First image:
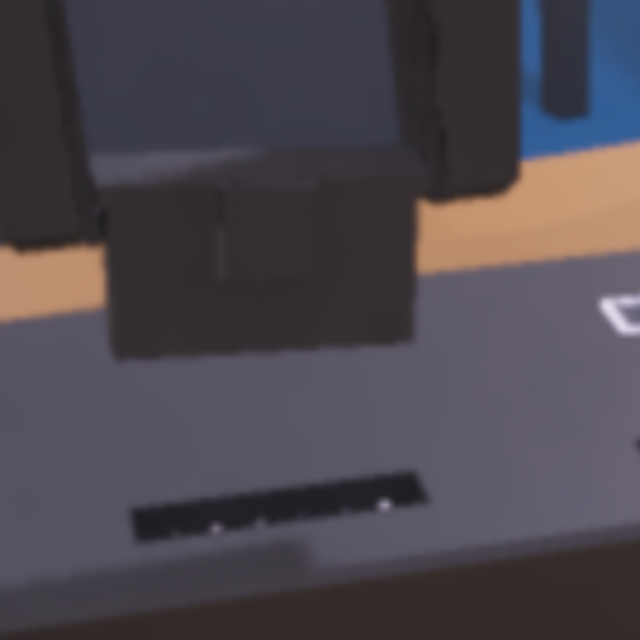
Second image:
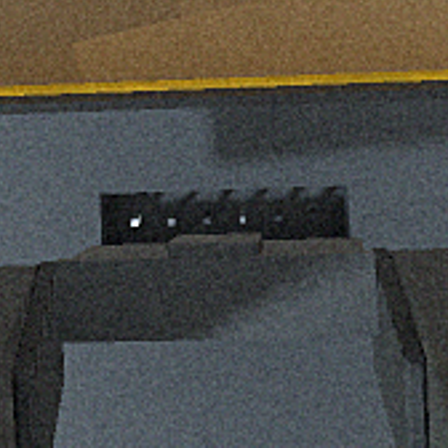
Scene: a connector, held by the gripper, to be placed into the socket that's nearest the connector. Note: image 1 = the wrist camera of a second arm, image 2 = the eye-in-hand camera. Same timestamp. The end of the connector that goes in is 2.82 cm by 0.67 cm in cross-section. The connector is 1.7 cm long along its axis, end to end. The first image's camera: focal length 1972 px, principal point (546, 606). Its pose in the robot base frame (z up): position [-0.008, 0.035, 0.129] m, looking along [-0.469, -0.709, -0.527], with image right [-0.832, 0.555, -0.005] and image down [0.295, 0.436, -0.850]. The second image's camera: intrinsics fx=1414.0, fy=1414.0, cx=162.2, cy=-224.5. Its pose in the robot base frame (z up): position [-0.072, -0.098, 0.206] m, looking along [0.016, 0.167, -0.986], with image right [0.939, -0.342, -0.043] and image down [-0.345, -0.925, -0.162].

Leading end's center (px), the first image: (261, 338)
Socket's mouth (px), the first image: (280, 505)
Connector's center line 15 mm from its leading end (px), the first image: (260, 189)
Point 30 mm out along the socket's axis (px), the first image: (255, 214)
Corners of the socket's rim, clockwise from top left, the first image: (128, 508), (415, 469), (431, 503), (135, 544)
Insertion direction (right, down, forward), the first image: [0.00, 0.85, 0.53]
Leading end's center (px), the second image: (226, 275)
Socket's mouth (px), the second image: (224, 222)
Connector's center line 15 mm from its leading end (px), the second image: (216, 294)
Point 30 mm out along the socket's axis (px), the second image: (225, 269)
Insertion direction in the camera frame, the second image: [0.04, 0.16, 0.99]
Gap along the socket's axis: 16.7 mm
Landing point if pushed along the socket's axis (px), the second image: (226, 248)
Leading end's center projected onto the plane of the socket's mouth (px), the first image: (274, 492)
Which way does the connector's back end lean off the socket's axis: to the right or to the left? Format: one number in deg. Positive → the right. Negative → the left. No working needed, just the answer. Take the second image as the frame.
-4
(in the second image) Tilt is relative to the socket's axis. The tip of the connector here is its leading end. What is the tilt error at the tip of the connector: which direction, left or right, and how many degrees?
Right, 4°
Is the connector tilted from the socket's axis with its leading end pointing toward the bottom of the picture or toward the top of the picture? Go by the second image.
Down
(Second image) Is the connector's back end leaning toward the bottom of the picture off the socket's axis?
No
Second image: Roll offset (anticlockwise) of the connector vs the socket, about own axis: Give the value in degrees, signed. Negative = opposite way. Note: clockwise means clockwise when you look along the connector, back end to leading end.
0
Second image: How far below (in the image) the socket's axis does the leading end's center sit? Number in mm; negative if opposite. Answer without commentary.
2.9
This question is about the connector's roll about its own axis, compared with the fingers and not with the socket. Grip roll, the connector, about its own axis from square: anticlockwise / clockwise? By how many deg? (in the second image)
0°
